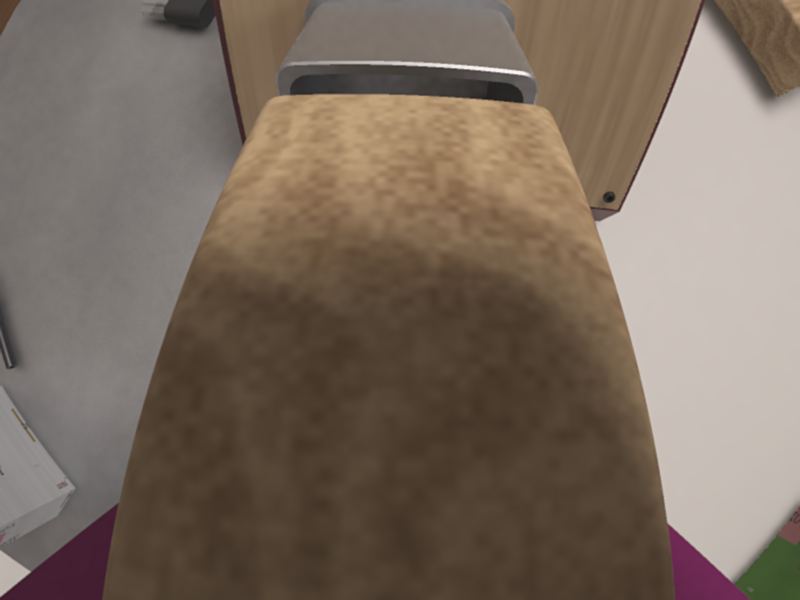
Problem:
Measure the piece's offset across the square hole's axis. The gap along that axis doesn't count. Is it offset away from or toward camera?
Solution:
Toward

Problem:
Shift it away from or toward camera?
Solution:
Away
